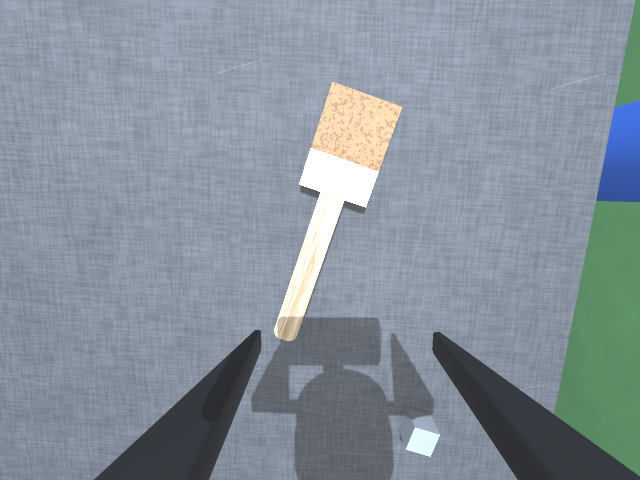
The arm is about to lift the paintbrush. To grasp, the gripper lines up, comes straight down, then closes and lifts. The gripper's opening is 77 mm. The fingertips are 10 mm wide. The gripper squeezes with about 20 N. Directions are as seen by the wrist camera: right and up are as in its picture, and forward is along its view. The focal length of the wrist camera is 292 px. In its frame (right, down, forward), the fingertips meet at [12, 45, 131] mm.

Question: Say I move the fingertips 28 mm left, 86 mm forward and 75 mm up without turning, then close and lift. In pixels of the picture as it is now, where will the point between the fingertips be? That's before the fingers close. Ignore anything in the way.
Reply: [297, 199]

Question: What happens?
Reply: A finger hits the paintbrush on the way in.

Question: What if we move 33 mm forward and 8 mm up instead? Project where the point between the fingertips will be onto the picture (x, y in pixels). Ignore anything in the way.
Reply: [340, 305]

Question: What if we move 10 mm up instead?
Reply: [346, 317]

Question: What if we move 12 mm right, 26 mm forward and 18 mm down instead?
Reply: [363, 356]

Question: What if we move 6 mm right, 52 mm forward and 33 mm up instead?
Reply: [348, 259]
